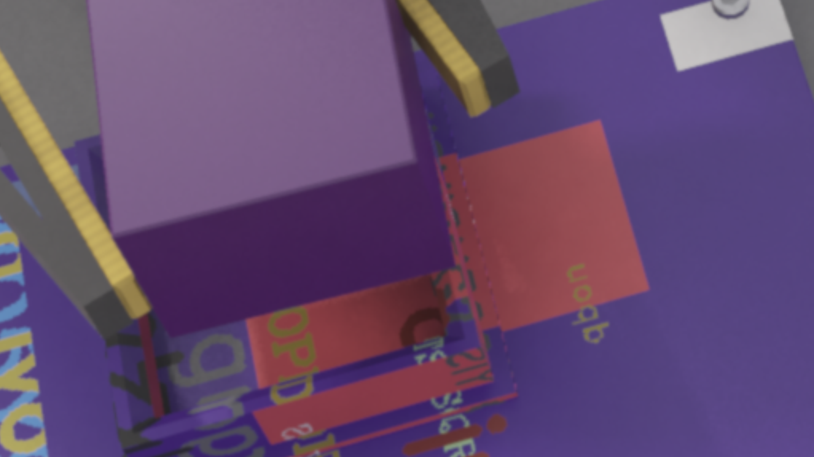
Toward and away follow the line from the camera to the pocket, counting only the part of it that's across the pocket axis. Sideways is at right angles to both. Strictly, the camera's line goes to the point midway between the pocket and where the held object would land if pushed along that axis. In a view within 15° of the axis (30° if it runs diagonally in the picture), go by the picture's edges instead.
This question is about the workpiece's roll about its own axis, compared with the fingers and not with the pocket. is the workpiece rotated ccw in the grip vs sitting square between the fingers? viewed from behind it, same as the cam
no

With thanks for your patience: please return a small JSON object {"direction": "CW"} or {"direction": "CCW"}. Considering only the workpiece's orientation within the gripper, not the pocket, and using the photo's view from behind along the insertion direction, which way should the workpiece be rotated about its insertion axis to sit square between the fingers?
{"direction": "CCW"}

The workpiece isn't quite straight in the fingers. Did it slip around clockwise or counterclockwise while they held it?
It slipped around clockwise, 20.3 degrees.

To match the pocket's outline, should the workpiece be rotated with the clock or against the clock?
against

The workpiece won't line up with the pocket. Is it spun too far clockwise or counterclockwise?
It's spun 2.1° too far clockwise.

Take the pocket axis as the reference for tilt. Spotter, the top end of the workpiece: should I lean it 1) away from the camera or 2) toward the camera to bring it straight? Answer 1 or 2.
2

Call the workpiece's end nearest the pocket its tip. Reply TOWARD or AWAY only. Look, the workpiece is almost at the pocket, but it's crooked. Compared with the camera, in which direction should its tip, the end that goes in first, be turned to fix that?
AWAY

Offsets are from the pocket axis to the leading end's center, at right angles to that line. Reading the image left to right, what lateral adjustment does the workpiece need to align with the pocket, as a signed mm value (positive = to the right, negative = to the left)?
-4.9 mm

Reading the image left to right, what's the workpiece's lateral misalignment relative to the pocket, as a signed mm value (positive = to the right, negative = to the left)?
+4.9 mm
